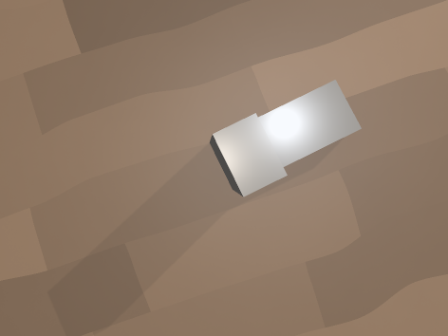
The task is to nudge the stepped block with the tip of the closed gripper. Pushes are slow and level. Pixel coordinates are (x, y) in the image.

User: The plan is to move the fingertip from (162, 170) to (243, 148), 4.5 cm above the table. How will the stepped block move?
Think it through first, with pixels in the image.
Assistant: In the image, it goes mostly right.
The center of mass is at (267, 143). Projected to the push's height, it's at (278, 140).
The push's line passes through the center of mass.
Pushing right, through the center of mass, slides it with almost no turn.
Answer: It slides along with almost no turn.
